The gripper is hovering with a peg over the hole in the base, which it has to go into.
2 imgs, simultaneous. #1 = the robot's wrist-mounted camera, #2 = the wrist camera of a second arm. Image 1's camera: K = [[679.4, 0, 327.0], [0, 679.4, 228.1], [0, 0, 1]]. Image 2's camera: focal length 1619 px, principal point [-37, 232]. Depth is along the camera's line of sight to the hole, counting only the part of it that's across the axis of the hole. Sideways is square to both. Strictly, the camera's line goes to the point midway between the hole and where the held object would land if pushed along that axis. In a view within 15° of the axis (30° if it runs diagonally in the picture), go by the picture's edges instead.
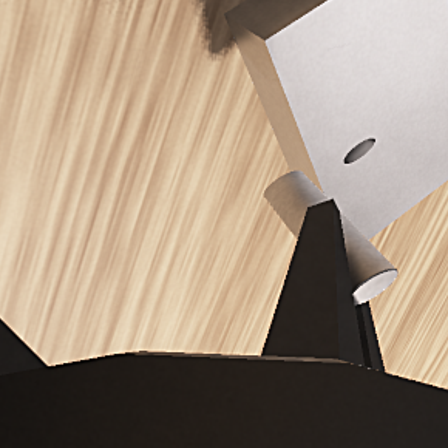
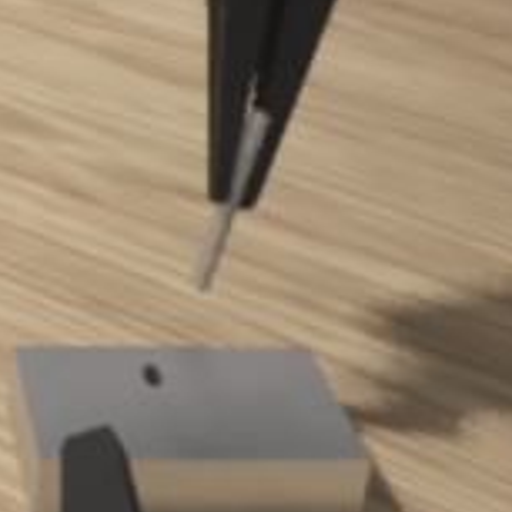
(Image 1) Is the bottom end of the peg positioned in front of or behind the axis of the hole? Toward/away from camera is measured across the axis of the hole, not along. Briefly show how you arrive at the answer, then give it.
Image 1: leading end at [283, 184], hole at [359, 150]
Image 2: leading end at [198, 286], hole at [151, 375]
Let g be the gap along the axis, d the offset away from image 1's camera, and s the offset downward in image 1
s ≈ 13.4 mm
In image 1 it looks -7.2 mm out along the axis: 0.74 g + 0.67 d - 0.04 s = -7.2
In image 2 it looks 18.1 mm out along the axis: 0.86 g - 0.32 d + 0.4 s = 18.1
Solving: g = 7.9 mm, d = -18.6 mm
Answer: in front
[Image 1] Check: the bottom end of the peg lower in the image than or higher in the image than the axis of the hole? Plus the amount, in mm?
13.4 mm lower
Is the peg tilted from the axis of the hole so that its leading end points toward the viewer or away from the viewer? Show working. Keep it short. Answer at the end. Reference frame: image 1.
Leading end at [283, 184]
30 mm back along its center line: [355, 267]
If it were straight, that would be at [394, 283]
The difference has a component of 33.8 px toward the viewer
At about 4.16 px/mm, that's 33.8 / 4.16 = 8.1 mm
Its back end leans asin(8.1 / 30) = 16° that way, so its leading end points away from the viewer
Answer: away
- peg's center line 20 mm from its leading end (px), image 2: [232, 189]
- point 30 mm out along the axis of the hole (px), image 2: [171, 227]
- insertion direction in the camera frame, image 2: [-0.06, 0.89, 0.45]
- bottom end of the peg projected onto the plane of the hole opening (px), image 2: [193, 322]
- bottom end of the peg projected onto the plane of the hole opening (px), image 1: [259, 163]
